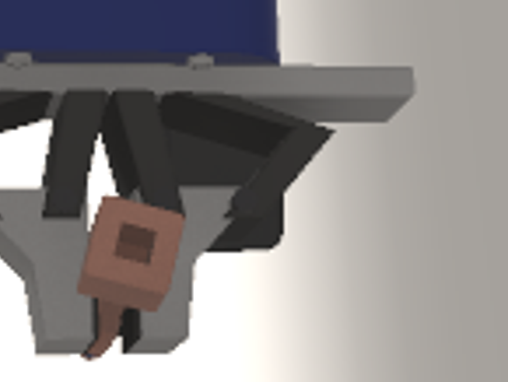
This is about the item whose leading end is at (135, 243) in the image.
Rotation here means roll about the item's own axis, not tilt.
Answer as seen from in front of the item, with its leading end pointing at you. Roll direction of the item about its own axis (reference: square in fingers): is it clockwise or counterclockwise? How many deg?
16° clockwise
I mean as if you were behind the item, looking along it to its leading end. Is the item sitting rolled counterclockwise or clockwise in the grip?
counterclockwise
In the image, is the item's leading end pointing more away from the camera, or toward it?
toward
